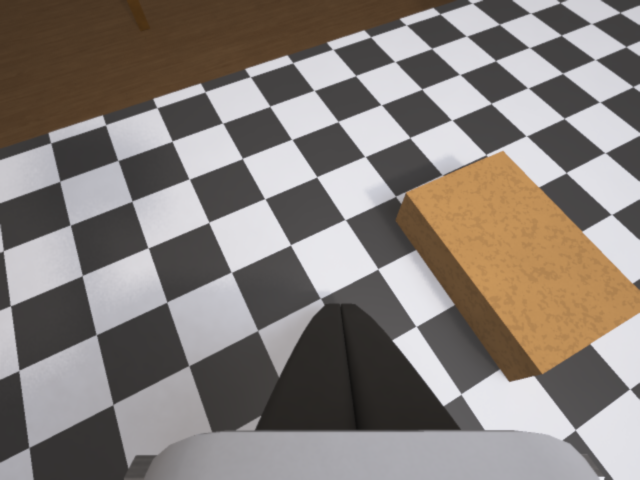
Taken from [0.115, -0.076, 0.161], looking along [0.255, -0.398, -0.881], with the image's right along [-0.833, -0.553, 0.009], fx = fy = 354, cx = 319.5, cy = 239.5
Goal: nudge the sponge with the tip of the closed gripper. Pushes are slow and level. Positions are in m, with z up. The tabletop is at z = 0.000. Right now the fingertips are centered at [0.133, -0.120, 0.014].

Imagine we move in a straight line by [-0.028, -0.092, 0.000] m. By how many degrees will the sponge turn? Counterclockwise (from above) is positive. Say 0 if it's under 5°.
-39
